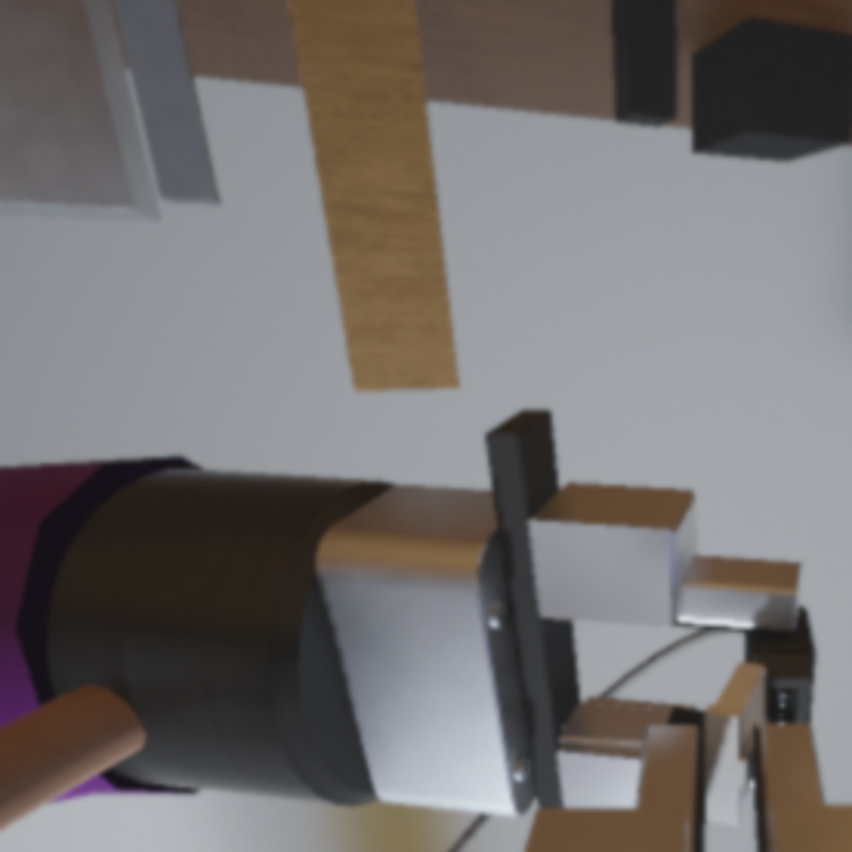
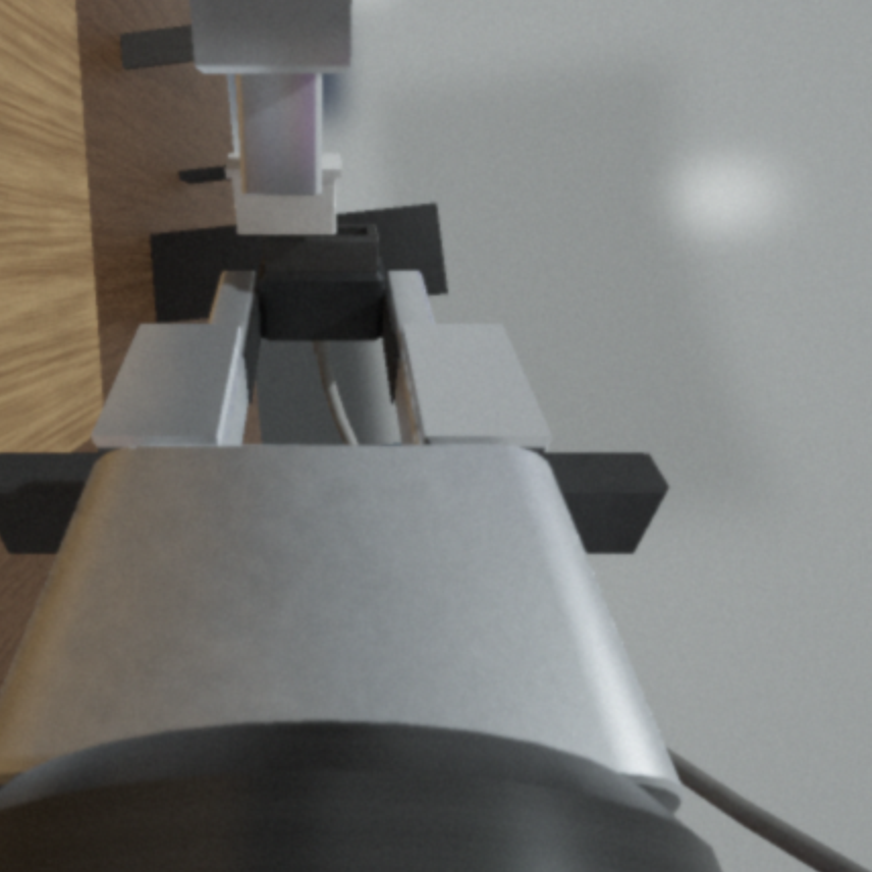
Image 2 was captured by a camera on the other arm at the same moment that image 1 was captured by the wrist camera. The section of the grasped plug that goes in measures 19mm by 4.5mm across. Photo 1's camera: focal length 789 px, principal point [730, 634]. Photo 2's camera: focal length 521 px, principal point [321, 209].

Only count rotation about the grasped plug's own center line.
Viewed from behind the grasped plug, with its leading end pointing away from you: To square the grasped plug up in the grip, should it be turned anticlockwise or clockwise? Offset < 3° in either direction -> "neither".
neither
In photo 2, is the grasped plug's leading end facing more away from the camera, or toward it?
Away
